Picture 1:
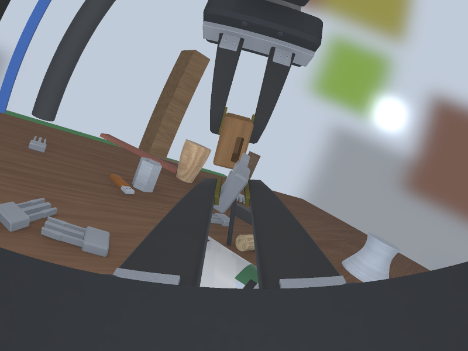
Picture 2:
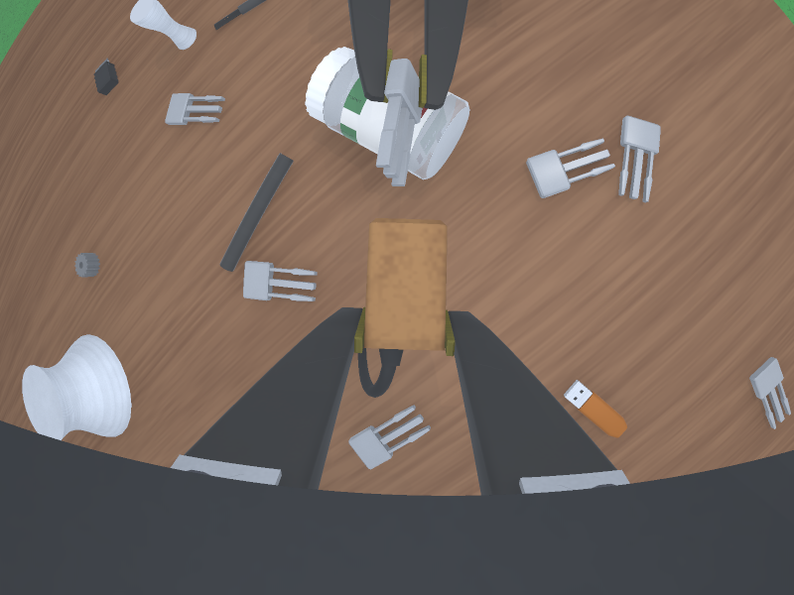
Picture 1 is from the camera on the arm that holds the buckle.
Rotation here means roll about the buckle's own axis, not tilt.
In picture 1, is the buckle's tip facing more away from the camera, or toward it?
away
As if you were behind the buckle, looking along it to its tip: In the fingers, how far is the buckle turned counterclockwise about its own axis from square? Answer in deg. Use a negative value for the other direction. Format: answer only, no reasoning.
-32
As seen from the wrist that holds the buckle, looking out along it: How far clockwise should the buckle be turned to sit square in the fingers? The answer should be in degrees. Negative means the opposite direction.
-32
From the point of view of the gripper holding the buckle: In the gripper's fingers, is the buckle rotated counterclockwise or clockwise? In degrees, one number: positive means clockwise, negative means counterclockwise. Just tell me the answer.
32
